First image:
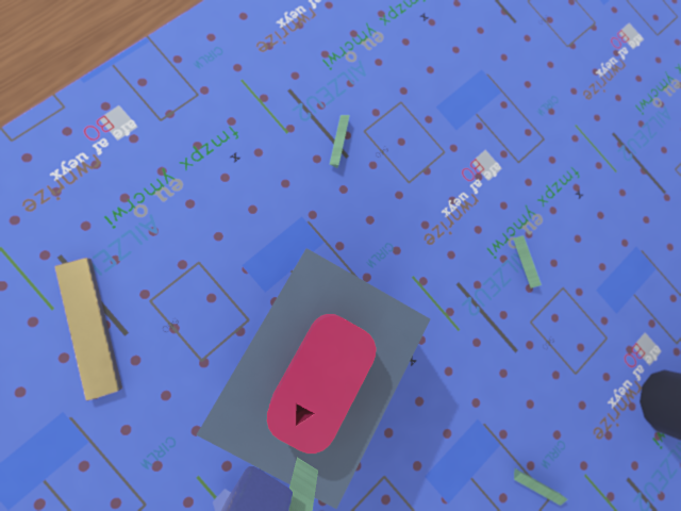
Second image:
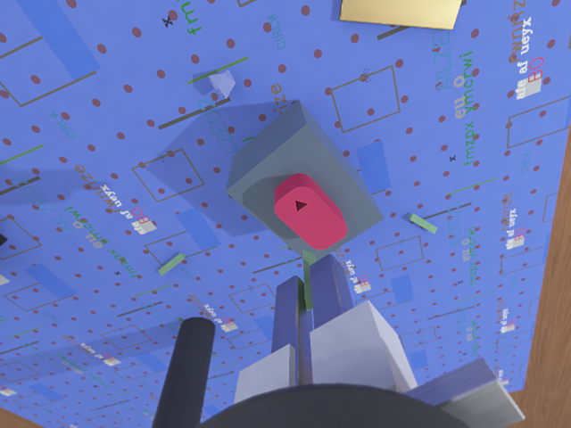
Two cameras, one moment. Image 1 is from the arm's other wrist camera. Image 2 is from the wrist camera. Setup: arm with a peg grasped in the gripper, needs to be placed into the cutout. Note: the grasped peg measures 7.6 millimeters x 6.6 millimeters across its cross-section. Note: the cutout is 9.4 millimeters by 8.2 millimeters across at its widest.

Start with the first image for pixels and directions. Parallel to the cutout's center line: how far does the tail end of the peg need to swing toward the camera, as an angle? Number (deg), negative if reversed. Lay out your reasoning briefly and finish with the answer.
If it were straight, the peg would be seen about 25° from end-on
It's seen about 33° from end-on
Its tail end leans 33 - 25 = 8° away from the camera, so its leading end points toward the camera
So: 8
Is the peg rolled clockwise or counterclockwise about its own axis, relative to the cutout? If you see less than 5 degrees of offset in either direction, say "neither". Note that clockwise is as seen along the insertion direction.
neither
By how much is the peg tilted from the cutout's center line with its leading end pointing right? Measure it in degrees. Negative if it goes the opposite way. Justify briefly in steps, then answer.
Leading end at (303, 469)
10 mm back along its center line: (299, 492)
If it were straight, that would be at (304, 487)
The difference has a component of 5.1 px left
At about 3.66 px/mm, that's 5.1 / 3.66 = 1.4 mm
Its tail end leans asin(1.4 / 10) = 8° that way, so its leading end points right
So: 8
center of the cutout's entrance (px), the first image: (302, 414)
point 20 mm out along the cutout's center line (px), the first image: (302, 432)
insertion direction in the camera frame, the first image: [-0.14, 0.13, 0.98]
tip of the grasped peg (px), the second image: (307, 254)
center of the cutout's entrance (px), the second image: (300, 205)
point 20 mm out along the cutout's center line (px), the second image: (302, 222)
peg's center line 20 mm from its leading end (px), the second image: (308, 277)
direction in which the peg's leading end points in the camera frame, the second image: [0.00, -0.40, 0.92]
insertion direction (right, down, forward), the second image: [-0.07, -0.55, 0.83]
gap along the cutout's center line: 49.3 mm
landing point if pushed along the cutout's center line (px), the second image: (299, 206)
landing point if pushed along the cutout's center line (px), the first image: (303, 415)
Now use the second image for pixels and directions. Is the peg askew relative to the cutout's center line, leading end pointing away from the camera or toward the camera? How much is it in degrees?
away, 10 degrees
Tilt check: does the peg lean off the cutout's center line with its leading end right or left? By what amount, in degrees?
right, 3 degrees
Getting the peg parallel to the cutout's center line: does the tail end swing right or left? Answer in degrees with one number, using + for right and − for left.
3
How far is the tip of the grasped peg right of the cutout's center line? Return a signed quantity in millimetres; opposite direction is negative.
-0.4
